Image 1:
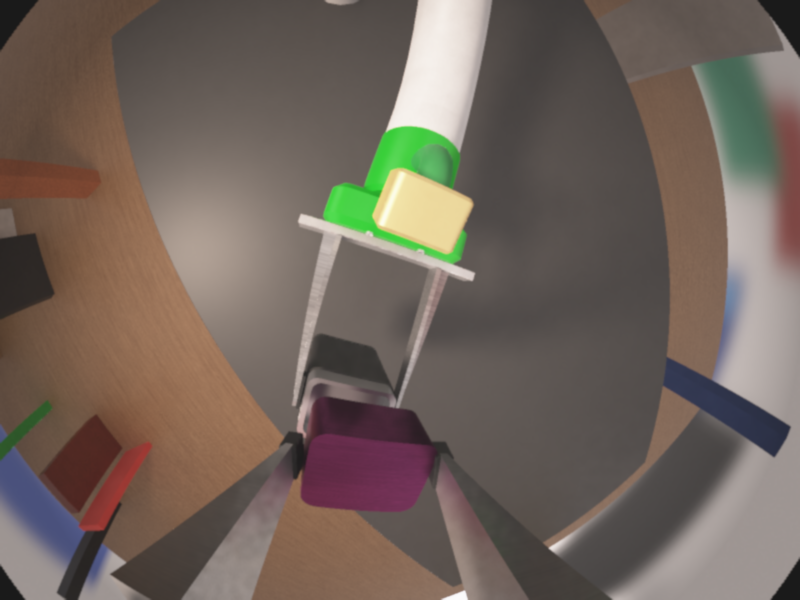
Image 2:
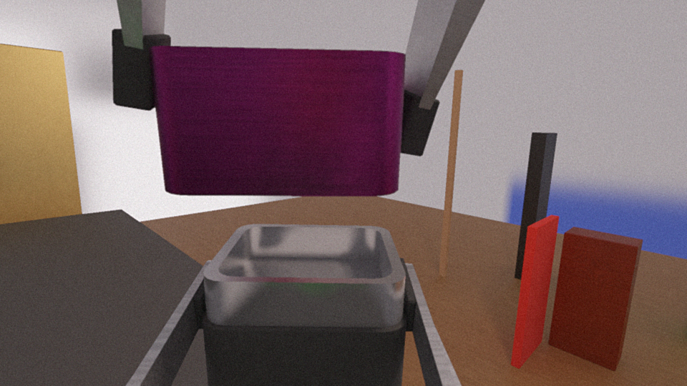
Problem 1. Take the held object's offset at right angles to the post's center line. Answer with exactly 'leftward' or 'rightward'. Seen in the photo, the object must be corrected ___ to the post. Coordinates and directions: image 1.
leftward
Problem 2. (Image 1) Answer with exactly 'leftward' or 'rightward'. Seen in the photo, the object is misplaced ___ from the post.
rightward
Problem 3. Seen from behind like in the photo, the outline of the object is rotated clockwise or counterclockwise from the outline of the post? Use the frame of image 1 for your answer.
counterclockwise
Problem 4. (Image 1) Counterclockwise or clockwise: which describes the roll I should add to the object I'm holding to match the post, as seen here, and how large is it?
Clockwise, 2°.
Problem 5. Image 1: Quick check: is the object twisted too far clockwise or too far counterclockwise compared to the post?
counterclockwise
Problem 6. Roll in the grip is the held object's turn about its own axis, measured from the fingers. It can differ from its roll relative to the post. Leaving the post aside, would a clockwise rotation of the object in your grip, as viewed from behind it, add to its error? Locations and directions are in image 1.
Yes
